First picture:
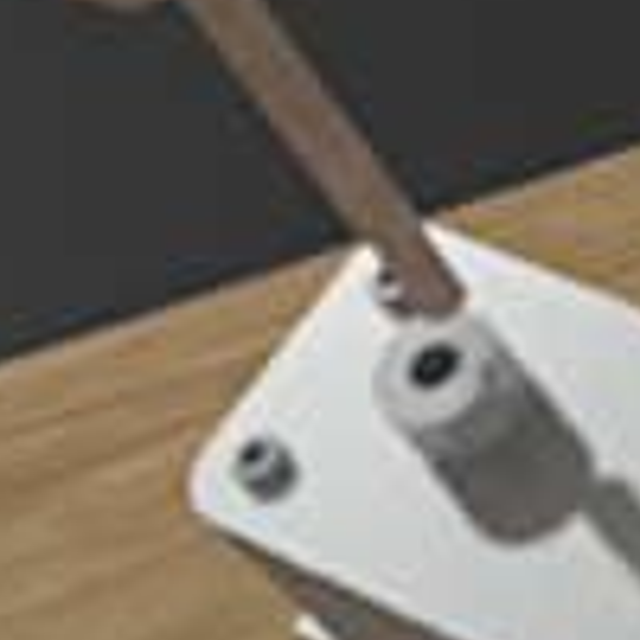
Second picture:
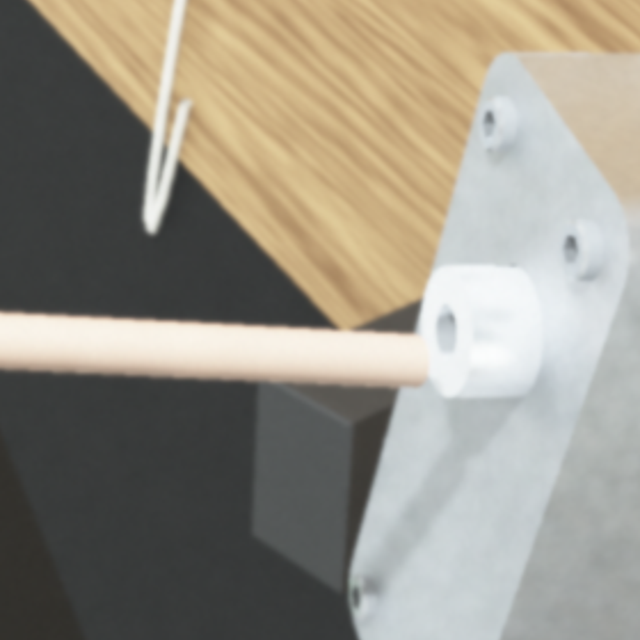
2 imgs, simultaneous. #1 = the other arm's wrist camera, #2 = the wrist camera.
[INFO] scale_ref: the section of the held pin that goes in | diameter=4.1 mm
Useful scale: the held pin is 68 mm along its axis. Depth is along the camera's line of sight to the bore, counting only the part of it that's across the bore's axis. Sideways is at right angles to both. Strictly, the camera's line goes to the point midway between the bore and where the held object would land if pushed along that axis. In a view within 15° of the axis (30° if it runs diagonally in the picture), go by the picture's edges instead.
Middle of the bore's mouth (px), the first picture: (434, 365)
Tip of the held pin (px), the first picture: (444, 302)
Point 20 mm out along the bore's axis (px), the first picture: (309, 215)
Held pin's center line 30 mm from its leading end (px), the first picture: (238, 22)
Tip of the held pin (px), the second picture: (416, 361)
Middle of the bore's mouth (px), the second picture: (446, 331)
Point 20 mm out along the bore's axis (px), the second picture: (193, 329)
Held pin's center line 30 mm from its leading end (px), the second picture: (40, 342)
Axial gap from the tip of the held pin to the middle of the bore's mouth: 3.4 mm
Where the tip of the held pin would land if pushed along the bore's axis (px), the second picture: (461, 361)
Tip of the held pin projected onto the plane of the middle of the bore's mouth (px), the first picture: (464, 327)

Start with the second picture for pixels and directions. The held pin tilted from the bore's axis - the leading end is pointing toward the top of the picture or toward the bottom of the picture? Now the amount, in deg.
Down, 2°

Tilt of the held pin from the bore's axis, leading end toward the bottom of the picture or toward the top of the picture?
Down

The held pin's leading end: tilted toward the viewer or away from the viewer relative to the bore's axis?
Away

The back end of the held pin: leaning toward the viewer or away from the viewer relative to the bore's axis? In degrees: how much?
Toward, 8°

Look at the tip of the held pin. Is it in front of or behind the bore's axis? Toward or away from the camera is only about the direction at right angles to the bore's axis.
In front

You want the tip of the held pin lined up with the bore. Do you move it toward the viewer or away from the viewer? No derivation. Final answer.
Away

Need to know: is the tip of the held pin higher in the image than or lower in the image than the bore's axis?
Lower
